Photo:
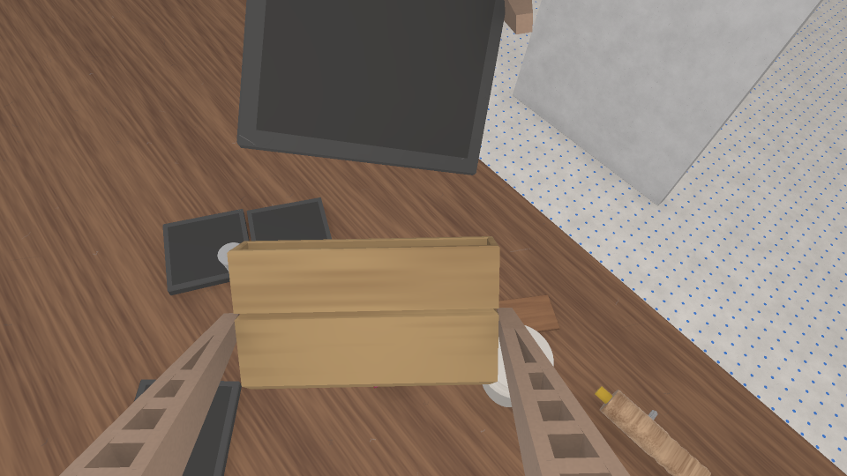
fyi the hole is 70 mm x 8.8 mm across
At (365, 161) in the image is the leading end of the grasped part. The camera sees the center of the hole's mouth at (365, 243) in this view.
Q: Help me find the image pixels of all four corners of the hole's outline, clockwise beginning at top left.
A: (236, 249), (247, 242), (487, 237), (491, 244)
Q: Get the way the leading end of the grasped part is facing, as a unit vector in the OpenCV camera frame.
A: [-0.16, 0.96, 0.23]
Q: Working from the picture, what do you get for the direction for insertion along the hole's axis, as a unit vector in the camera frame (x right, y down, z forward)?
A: [0.02, 0.98, 0.22]
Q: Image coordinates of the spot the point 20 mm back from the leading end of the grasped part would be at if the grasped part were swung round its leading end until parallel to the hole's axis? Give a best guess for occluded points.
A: (362, 89)
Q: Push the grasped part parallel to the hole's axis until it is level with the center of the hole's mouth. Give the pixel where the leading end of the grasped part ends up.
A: (368, 237)
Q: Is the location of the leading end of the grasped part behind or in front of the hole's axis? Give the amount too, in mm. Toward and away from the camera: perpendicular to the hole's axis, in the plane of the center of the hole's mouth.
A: 7 mm behind
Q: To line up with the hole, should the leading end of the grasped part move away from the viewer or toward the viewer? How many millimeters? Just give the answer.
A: 7 mm toward
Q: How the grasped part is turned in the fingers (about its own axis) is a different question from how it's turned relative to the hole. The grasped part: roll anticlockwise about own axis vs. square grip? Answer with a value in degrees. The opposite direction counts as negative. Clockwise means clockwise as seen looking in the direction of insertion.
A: 23
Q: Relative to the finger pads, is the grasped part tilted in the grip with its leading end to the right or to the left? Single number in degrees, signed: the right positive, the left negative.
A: -17
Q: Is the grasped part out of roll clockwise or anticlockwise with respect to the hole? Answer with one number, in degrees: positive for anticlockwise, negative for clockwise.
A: 23
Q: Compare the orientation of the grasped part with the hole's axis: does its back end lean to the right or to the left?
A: right
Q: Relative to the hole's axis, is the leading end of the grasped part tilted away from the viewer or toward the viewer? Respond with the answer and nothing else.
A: away
